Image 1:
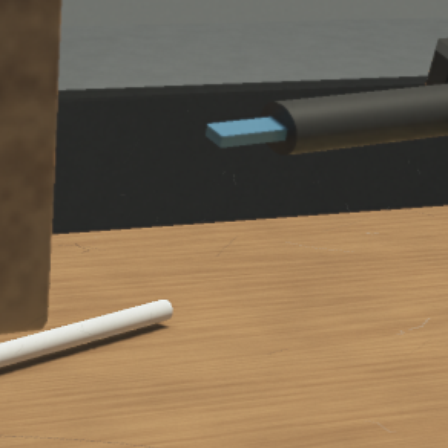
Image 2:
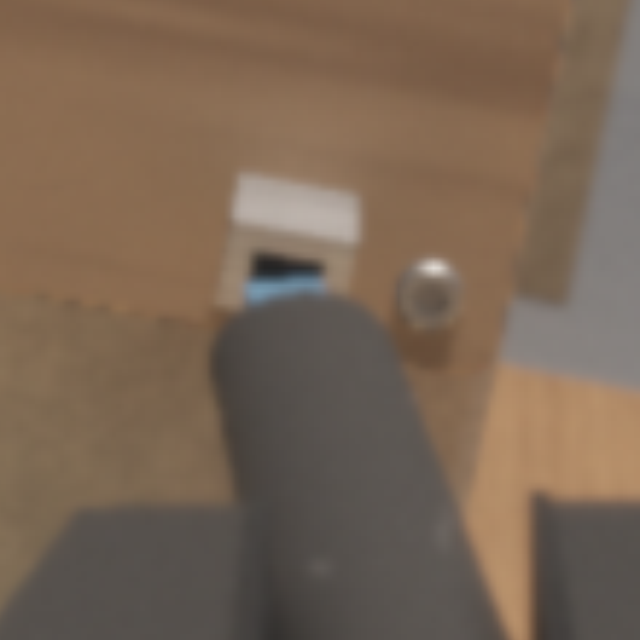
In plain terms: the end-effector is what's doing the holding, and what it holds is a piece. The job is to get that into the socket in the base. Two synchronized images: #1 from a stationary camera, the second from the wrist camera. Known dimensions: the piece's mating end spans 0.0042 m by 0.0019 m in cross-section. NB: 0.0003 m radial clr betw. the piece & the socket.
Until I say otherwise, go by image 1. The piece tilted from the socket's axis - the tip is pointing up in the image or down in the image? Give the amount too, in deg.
down, 2°
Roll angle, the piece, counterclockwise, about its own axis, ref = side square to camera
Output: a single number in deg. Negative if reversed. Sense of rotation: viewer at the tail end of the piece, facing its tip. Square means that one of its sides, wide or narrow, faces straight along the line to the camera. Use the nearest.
29
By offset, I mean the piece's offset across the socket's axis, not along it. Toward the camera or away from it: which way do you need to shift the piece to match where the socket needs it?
Away
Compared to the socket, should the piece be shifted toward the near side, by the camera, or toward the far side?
Toward the far side, 2.4 mm.
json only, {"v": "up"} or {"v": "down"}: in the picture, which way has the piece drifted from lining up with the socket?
{"v": "up"}
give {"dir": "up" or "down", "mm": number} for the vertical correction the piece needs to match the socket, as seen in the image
{"dir": "down", "mm": 5.8}
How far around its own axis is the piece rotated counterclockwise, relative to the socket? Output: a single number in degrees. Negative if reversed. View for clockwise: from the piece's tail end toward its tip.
12
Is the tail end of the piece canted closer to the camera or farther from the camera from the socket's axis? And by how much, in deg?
farther, 6°
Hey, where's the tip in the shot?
(213,135)
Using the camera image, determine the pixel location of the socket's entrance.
(35,189)
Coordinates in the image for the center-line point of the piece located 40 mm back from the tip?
(425,111)
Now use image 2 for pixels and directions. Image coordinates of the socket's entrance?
(286,274)
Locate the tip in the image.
(283,296)
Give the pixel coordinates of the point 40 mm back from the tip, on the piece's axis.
(362,562)
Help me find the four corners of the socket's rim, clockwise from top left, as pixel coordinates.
(253,249), (326,263), (319,299), (246,285)
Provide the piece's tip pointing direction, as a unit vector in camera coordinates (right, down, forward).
[-0.11, -0.10, 0.99]
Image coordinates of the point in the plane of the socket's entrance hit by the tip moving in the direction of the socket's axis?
(293,179)
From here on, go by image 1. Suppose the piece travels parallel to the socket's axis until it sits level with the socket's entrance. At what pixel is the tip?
(39,147)
